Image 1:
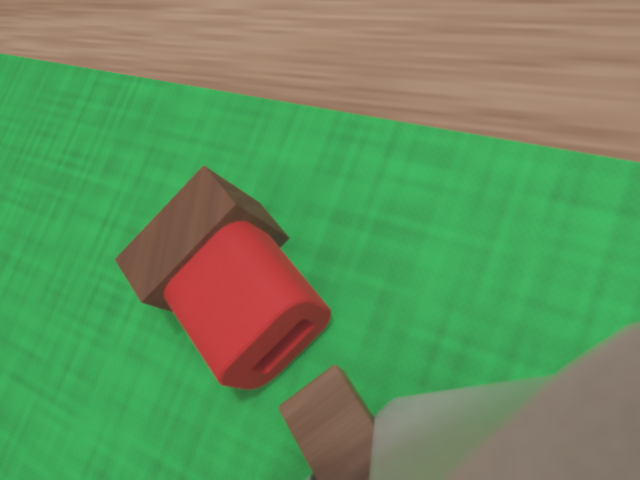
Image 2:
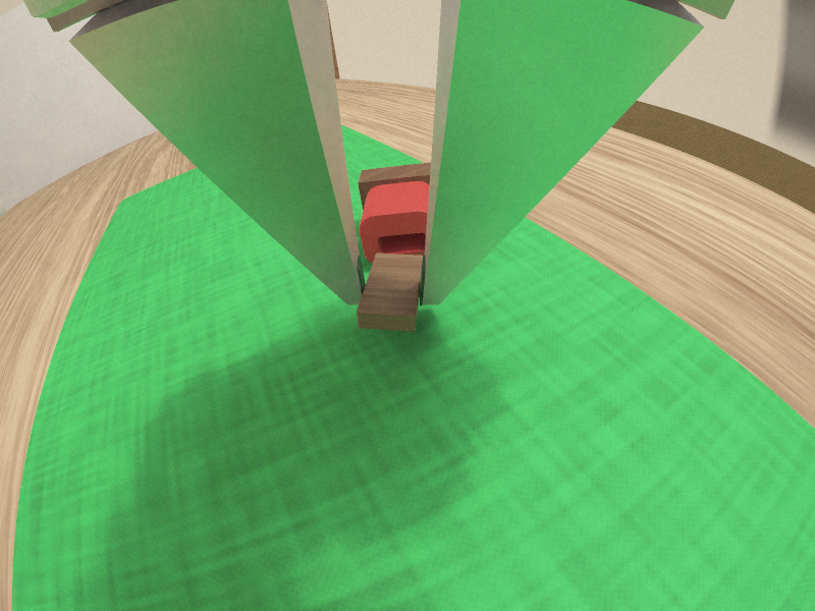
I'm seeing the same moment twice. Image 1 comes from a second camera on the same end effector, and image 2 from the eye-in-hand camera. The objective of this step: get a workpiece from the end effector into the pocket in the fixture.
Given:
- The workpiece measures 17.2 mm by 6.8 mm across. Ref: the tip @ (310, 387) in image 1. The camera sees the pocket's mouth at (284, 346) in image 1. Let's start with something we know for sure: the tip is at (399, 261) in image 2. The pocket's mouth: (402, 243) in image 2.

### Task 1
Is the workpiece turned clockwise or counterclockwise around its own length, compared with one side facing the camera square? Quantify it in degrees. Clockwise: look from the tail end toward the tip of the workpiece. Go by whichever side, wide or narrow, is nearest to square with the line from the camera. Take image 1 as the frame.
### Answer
Counterclockwise, 13°

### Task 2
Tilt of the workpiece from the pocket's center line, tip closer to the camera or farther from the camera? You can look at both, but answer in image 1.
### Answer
Farther

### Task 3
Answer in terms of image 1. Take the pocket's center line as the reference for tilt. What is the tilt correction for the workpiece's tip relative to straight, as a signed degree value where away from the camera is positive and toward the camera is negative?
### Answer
-3°

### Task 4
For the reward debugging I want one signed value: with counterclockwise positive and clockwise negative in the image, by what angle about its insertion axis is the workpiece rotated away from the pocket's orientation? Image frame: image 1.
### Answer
-7°

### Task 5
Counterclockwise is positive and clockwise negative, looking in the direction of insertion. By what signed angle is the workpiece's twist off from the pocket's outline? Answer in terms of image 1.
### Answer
-7°

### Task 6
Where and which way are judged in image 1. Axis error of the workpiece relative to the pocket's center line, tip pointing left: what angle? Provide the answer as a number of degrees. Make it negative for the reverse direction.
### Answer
-6
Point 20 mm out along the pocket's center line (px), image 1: (330, 410)
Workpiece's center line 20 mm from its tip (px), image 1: (353, 461)
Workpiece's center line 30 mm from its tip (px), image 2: (388, 310)
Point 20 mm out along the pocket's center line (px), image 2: (400, 273)
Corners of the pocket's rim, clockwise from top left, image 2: (376, 237), (425, 232), (426, 250), (380, 255)
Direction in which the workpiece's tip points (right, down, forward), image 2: [0.10, -0.58, 0.81]
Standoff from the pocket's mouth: 12.6 mm
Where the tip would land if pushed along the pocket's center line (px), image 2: (400, 243)
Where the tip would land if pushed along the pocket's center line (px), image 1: (282, 348)
